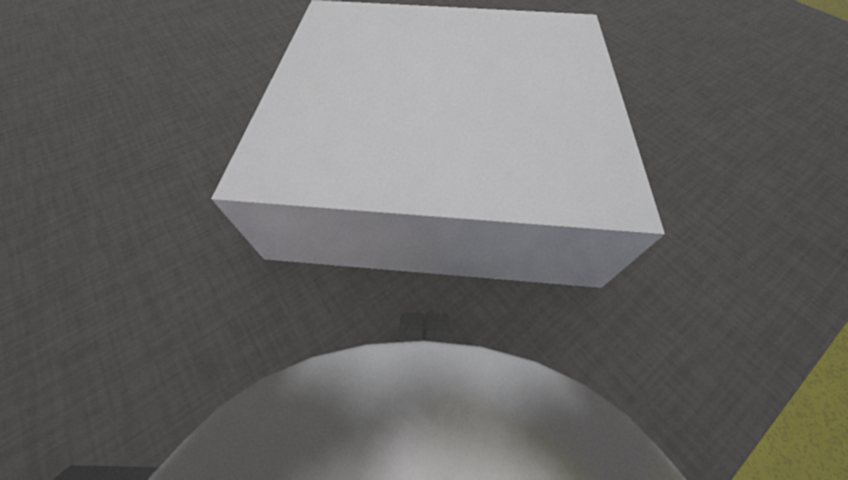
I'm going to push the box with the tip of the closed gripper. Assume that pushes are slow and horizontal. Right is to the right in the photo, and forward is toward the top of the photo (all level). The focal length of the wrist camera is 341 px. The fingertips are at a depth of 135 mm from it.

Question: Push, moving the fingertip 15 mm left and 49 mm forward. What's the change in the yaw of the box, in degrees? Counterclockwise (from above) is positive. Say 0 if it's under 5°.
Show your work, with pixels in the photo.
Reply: The push goes from [424, 323] to [391, 220].
In the photo, it goes mostly up.
The center of mass is at [441, 128]. Projected to the push's height, it's at [439, 152].
The push's line passes left of the center of mass.
Pushing up, left of the center of mass, turns it clockwise.
Answer: -8
